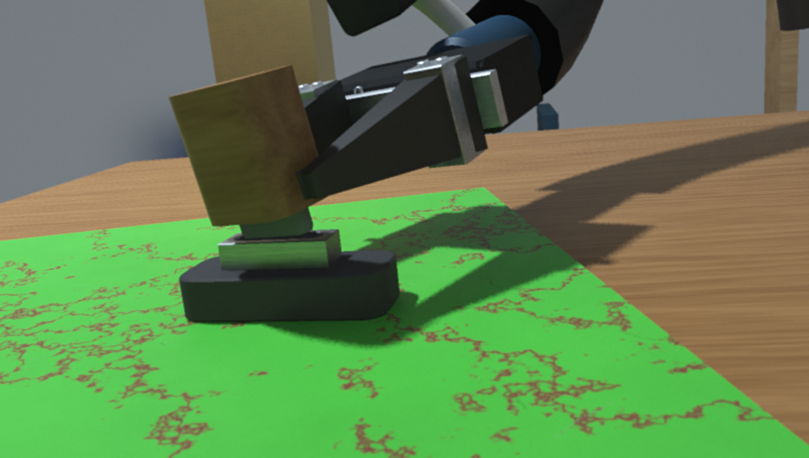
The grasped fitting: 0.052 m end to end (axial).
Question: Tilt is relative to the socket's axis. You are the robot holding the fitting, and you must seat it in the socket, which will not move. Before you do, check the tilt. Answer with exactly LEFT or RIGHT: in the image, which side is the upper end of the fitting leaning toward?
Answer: LEFT

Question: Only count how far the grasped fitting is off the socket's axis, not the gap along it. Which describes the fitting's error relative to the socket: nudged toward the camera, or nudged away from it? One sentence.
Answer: It's nudged toward the camera.
